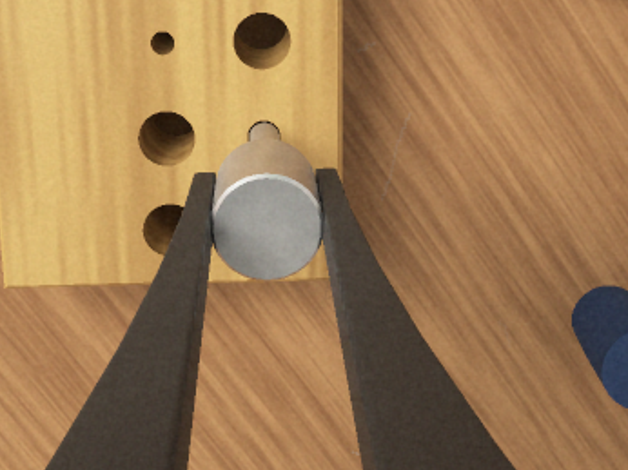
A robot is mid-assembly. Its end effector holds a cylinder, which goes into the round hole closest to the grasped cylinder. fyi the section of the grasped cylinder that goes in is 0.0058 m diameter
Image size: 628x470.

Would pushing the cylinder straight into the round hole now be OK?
Yes. It's lined up and straight, so push it straight in.

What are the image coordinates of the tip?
(264, 137)

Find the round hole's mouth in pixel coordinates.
(264, 136)

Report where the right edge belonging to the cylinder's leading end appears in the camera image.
(279, 136)

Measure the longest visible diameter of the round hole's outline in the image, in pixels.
33 px

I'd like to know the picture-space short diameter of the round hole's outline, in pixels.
32 px

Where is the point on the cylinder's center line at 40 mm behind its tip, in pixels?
(266, 214)

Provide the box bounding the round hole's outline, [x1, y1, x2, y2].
[247, 120, 280, 152]

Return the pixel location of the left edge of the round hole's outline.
(247, 137)

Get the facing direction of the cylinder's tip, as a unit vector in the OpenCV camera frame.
[-0.02, -0.19, 0.98]

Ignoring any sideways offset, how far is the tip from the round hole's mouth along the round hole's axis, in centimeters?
0.02 cm

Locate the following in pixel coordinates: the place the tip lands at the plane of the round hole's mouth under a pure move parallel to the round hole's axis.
(264, 137)

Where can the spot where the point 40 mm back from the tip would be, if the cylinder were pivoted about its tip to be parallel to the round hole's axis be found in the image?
(266, 214)

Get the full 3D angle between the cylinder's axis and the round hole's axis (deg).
0 deg
